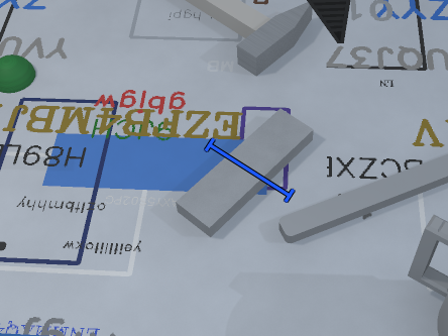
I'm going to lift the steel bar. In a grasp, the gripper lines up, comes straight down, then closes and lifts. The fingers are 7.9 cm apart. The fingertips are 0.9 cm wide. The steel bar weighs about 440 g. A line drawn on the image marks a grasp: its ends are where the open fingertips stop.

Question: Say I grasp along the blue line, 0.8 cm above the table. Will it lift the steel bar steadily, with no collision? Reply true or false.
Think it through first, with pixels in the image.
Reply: Open fingertips: (209, 144) and (289, 195)
Way in: clear.
The fingers overlap it by 0.5 cm from their tips.
Width at the pads: 3.4 cm
Once gripped, the pads press on it head-on.
Weight: about 440 g
Center of mass: (247, 169), 0.0 cm horizontally from the middle of where it's gripped
The pads can hold that.
Answer: true
